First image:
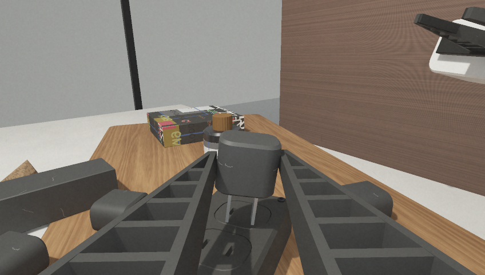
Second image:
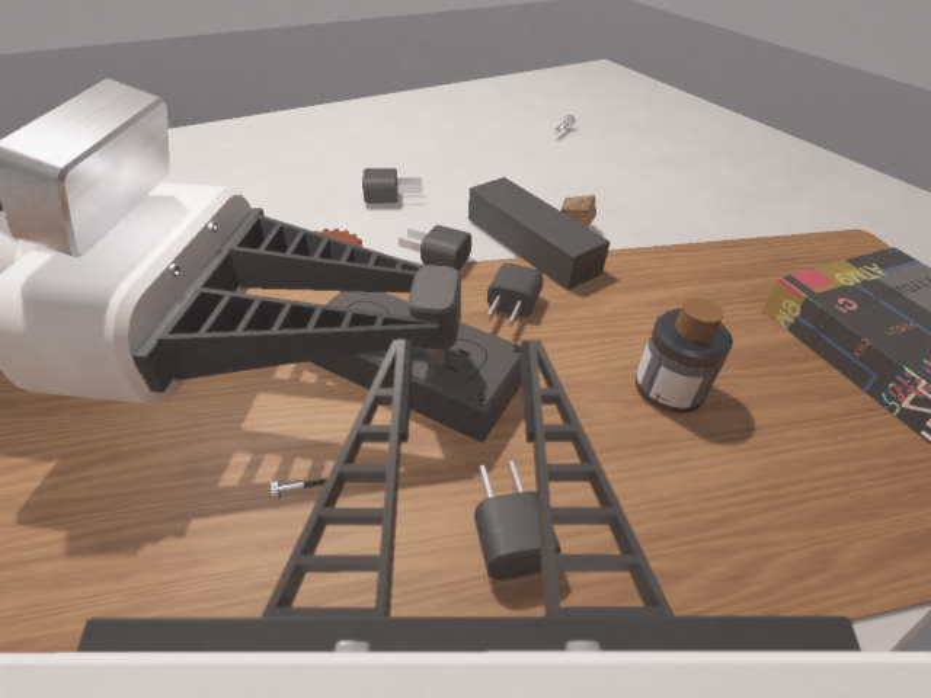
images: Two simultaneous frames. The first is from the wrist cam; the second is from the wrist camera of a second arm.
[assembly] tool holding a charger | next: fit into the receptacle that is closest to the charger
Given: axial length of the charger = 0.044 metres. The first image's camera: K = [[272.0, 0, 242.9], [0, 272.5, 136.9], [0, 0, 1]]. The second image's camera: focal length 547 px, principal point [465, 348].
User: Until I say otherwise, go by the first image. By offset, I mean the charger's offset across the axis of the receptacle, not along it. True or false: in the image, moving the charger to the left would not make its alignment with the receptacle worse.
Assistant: False
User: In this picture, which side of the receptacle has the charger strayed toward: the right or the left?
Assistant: It has strayed toward the left.
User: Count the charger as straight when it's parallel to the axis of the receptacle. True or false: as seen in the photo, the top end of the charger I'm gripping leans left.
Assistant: False
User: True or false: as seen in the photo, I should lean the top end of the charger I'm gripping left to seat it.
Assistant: True
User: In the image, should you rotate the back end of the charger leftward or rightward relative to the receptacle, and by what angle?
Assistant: Leftward, 7.7°
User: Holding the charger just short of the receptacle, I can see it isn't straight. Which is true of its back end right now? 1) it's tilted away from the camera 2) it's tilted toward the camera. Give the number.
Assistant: 2
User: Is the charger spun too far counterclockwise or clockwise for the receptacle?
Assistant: Counterclockwise
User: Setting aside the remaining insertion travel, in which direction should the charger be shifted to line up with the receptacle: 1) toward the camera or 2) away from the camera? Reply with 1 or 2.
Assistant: 2
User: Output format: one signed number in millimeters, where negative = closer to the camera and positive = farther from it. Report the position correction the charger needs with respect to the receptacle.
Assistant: 9
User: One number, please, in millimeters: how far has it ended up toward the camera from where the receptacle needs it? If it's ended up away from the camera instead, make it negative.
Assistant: +9 mm
